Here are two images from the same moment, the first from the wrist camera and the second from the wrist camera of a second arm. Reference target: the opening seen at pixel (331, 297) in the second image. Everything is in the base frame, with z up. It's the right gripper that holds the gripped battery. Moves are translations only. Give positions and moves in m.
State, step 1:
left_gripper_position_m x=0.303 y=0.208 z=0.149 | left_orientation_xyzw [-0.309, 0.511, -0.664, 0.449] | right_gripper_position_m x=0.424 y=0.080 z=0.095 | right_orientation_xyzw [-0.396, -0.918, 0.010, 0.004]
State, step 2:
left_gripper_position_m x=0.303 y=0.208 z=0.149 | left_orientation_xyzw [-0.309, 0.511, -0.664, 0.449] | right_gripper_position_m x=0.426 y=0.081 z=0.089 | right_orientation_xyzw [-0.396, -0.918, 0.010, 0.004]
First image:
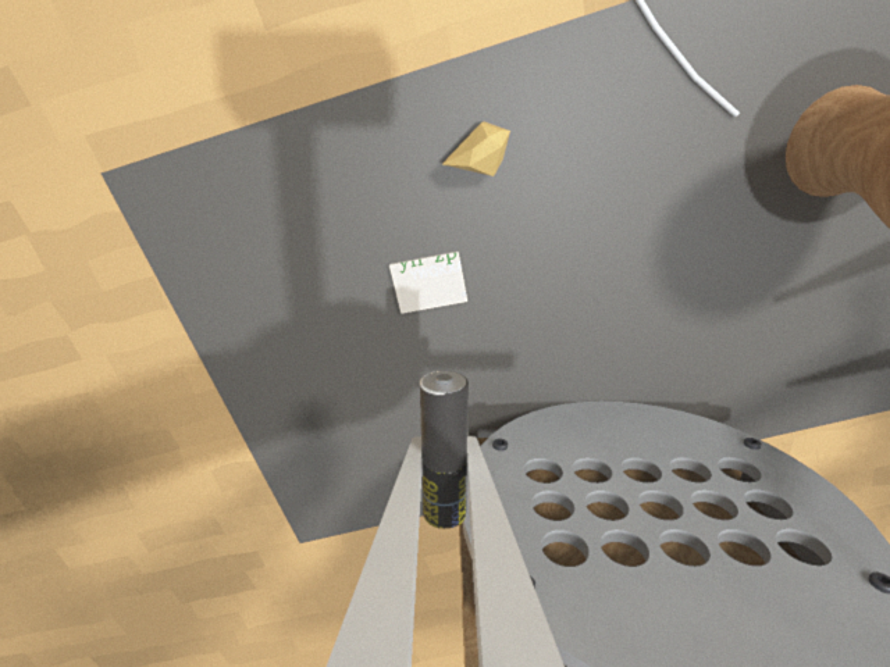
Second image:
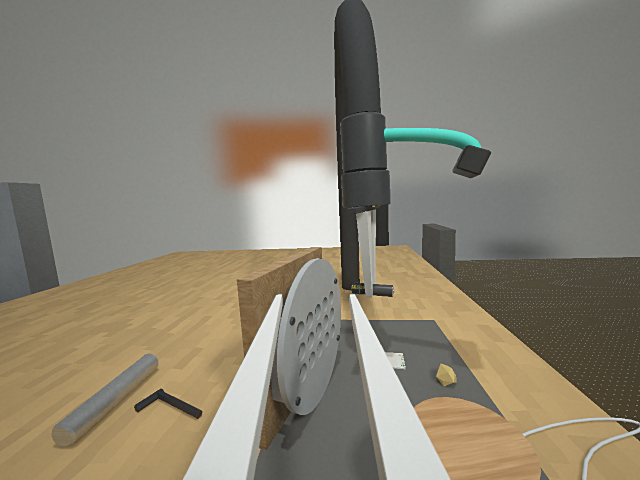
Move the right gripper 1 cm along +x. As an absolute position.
x=0.436 y=0.081 z=0.089

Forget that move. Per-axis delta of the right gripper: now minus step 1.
x=0.002 y=0.001 z=-0.006
